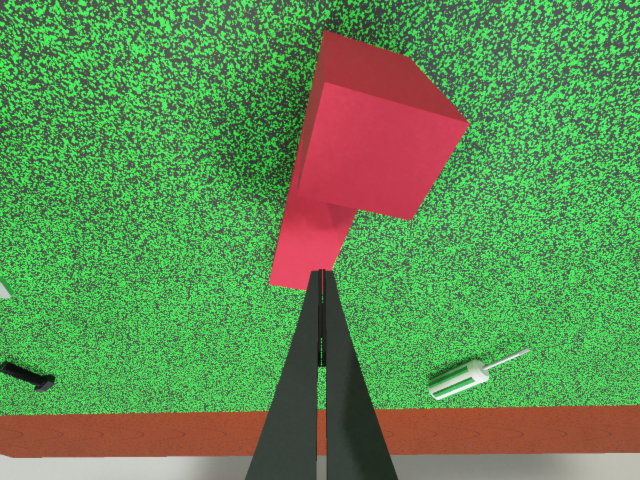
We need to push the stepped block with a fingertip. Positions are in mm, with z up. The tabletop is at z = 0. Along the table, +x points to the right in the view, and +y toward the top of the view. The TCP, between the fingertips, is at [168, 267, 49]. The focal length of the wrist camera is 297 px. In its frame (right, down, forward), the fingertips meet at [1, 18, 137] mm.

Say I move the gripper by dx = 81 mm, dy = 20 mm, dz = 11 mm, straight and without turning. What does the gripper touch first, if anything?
Nothing

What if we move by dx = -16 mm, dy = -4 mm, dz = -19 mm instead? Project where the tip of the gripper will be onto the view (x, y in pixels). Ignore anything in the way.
[291, 254]

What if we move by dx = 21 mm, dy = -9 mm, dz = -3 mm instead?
[365, 286]

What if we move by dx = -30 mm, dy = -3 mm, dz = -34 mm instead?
[267, 233]

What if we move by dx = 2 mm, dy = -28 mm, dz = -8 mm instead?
[324, 299]
